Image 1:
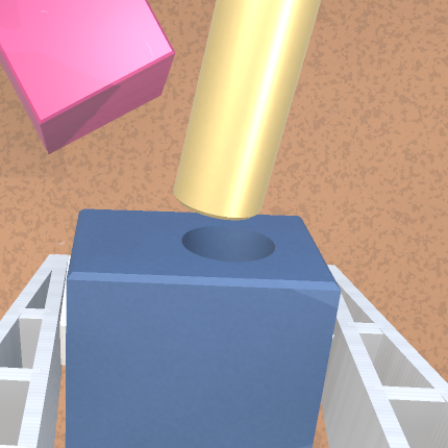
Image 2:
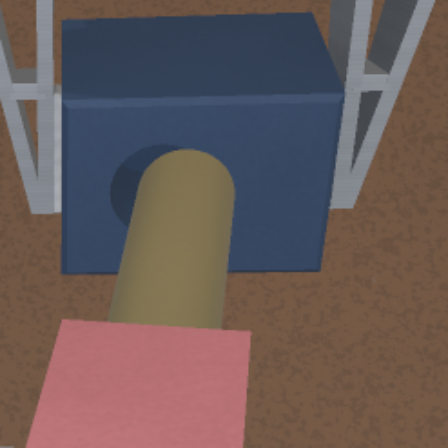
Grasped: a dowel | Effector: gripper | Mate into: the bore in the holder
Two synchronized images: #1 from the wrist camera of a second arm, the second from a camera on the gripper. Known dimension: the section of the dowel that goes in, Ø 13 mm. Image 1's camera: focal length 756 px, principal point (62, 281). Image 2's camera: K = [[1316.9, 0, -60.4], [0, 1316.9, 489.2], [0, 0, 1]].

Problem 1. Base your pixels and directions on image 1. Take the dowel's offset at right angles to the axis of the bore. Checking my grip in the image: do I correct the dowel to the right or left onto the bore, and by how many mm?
Right, 2.4 mm

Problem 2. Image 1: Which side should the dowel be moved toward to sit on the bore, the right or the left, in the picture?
right

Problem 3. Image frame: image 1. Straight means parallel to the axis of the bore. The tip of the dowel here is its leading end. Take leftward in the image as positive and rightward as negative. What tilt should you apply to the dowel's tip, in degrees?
-8°

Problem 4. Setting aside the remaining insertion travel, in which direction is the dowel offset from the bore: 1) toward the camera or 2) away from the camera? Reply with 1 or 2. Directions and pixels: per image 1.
1
